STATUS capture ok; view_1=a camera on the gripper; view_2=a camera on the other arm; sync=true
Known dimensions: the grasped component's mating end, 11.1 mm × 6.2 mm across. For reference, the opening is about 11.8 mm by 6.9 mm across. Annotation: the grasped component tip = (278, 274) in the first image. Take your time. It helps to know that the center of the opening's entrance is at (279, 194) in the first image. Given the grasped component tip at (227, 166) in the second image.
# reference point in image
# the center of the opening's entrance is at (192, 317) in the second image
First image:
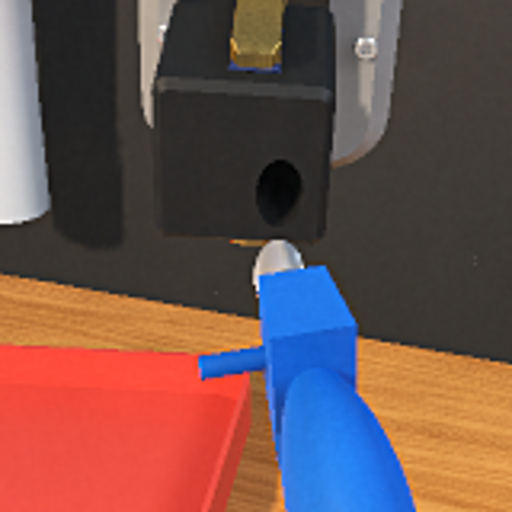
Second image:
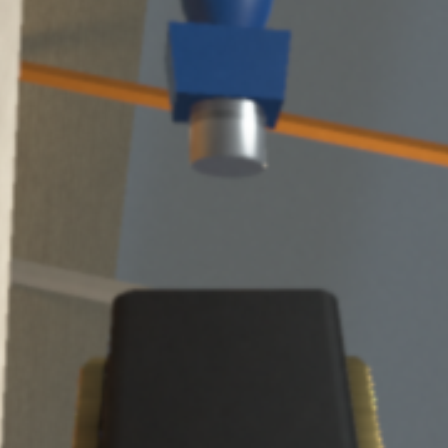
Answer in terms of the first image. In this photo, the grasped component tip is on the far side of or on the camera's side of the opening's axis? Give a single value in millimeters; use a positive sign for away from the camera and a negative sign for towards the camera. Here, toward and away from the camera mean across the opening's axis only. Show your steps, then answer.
The first image: tip at (278, 274), opening at (279, 194)
The second image: tip at (227, 166), opening at (192, 317)
Let g be the gap along the axis, d the offset away from the first image's camera, and s the offset to the right in the first image
s ≈ 0.5 mm
In the first image it looks 9.9 mm out along the axis: 0.56 g + 0.83 d = 9.9
In the second image it looks 21.1 mm out along the axis: 0.82 g + 0.57 s = 21.1
Solving: g = 25.4 mm, d = -5.2 mm
=> -5.2
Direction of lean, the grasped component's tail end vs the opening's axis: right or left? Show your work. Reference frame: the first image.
Tip at (278, 274)
30 mm back along its center line: (330, 447)
If it were straight, that would be at (268, 452)
The difference has a component of 62.3 px right
At about 9.69 px/mm, that's 62.3 / 9.69 = 6.4 mm
Its tail end leans asin(6.4 / 30) = 12° that way, so its tip points left
=> Right
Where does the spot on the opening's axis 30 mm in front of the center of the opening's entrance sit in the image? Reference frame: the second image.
(192, 146)
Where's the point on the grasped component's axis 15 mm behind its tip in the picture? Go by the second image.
(227, 83)
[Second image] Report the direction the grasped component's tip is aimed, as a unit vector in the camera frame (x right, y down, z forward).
[0.01, 0.84, -0.55]
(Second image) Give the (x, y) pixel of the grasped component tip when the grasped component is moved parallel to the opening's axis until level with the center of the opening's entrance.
(234, 314)
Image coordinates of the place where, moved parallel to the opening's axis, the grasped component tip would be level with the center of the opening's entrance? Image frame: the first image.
(284, 165)
